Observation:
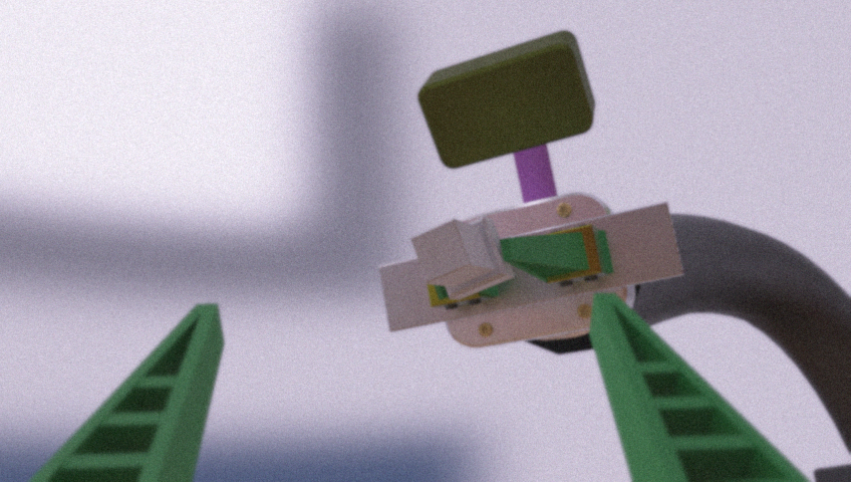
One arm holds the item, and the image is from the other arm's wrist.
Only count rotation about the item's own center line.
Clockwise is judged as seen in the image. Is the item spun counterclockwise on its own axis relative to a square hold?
Yes
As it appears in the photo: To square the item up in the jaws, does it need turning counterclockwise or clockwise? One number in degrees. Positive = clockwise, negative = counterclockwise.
10
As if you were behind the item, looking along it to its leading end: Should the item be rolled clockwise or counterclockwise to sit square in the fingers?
Counterclockwise
